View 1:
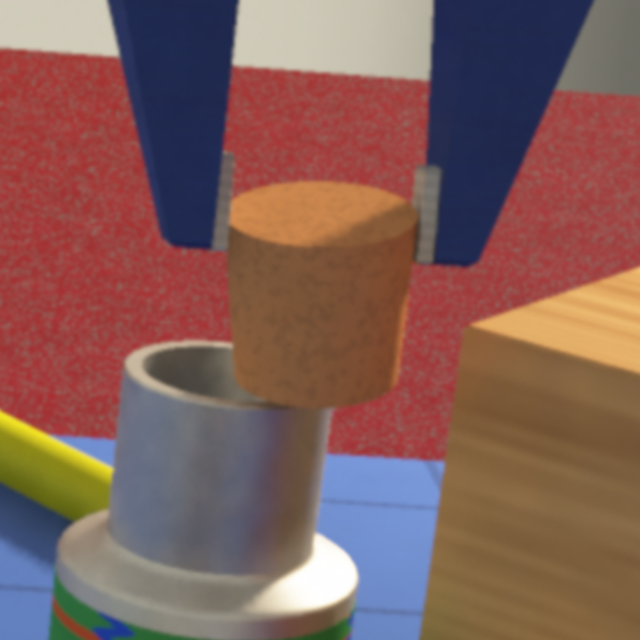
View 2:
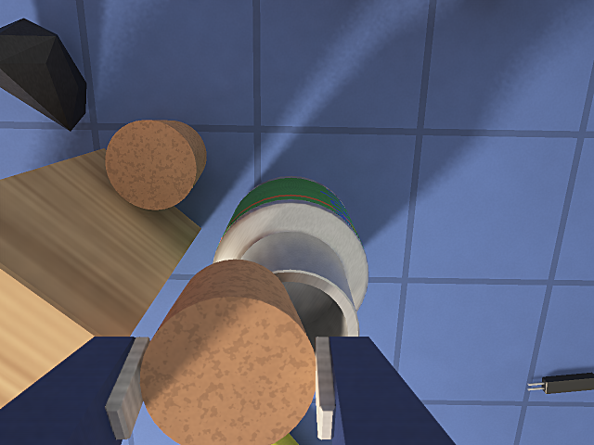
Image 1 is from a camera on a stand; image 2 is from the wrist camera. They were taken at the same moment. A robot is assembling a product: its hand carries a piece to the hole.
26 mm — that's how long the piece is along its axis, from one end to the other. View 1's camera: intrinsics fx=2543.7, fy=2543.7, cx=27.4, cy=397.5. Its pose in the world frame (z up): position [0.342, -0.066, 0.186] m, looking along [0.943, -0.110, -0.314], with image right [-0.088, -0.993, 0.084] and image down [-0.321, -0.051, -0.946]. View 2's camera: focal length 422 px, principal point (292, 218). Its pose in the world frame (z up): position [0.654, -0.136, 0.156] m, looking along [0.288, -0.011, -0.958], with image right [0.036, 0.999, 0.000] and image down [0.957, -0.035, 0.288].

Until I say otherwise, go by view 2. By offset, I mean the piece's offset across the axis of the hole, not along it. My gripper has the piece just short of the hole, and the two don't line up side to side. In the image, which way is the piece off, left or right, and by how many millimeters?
Left, 12.8 mm

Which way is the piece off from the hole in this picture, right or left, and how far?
Left, 12.8 mm

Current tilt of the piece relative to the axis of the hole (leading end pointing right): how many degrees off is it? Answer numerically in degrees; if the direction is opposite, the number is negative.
-5

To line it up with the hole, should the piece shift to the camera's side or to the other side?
the other side

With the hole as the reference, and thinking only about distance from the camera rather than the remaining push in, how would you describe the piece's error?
Closer to the camera than the target

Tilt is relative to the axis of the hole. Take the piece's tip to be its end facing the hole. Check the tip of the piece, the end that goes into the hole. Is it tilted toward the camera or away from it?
Away from it

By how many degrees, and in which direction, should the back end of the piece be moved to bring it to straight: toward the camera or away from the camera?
6°, away from the camera
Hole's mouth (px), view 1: (228, 372)
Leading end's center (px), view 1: (315, 374)
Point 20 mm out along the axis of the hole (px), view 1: (243, 246)
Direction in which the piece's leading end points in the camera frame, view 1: [0.02, 0.91, 0.41]
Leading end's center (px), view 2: (235, 312)
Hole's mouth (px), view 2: (289, 335)
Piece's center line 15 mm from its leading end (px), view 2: (232, 346)
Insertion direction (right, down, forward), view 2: [0.00, -0.29, 0.96]
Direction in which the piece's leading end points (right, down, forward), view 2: [-0.11, -0.20, 0.98]
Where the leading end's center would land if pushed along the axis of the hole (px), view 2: (236, 306)
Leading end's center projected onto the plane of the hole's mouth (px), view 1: (313, 392)

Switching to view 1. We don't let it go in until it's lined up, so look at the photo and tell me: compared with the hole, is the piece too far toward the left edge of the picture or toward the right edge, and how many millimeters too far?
Toward the right edge, 13.0 mm

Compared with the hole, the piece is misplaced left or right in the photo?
Right
